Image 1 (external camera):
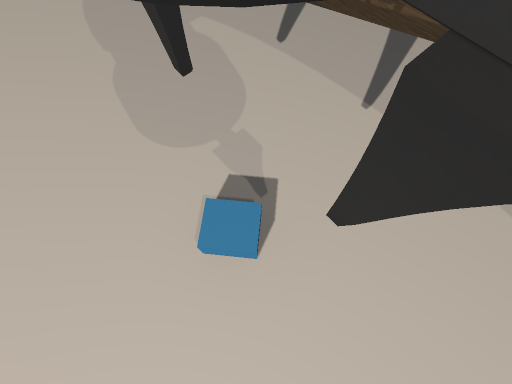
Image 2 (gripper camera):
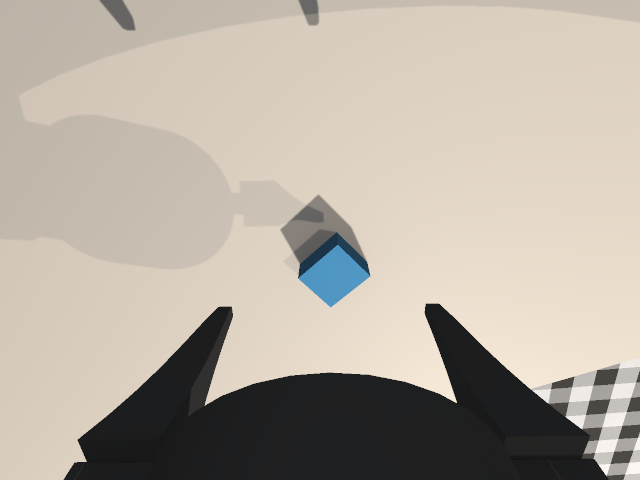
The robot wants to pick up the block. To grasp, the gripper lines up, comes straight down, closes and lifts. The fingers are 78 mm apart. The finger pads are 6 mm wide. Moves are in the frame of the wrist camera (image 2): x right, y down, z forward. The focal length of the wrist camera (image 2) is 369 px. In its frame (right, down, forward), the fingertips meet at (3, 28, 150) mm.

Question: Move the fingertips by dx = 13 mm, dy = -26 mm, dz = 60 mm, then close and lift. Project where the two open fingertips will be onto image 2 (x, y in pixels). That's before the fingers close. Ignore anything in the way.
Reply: (279, 244) and (417, 242)

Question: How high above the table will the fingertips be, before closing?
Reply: 12 mm

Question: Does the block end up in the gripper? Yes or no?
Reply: No
